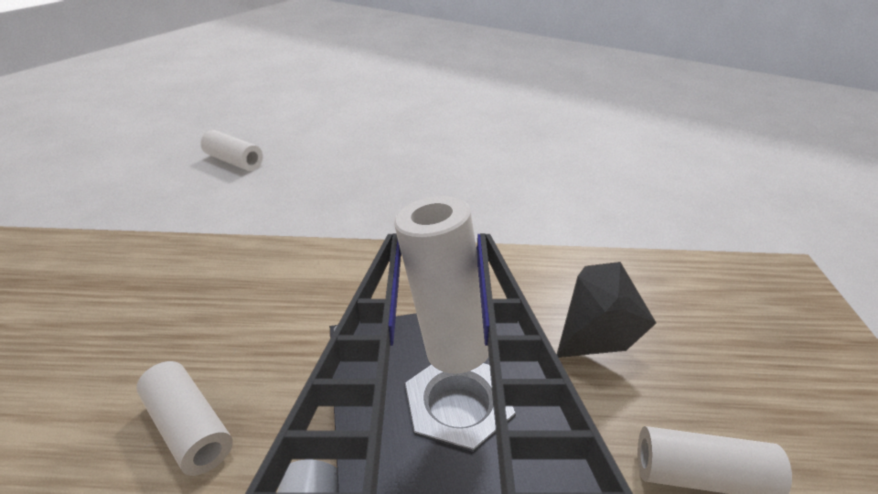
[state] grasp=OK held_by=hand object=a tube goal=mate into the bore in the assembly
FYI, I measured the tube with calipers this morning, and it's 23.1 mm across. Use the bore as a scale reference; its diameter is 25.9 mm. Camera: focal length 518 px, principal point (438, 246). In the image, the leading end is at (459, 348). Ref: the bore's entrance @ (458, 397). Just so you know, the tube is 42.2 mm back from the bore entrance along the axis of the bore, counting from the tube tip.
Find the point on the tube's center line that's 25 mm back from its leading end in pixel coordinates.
(447, 294)
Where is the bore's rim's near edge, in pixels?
(457, 424)
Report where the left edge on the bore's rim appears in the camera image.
(428, 395)
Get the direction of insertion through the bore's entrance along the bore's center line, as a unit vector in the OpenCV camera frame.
[0.00, 0.79, 0.61]
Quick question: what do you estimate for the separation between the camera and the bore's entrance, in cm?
22.7 cm
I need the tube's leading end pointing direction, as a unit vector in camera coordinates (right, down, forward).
[0.17, 0.83, 0.54]
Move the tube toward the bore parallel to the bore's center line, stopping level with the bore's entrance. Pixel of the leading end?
(456, 419)
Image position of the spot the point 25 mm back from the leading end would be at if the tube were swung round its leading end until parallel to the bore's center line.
(460, 297)
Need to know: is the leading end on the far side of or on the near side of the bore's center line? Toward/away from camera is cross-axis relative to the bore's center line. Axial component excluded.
near side
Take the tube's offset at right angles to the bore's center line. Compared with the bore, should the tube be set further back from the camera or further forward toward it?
Further back
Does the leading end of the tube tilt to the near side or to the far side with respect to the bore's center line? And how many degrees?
4° to the near side
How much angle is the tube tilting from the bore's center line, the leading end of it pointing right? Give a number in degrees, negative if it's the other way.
10
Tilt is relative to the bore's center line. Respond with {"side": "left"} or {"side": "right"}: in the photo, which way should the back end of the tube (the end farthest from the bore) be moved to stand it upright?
{"side": "right"}
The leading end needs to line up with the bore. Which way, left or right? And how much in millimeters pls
0.6 mm right
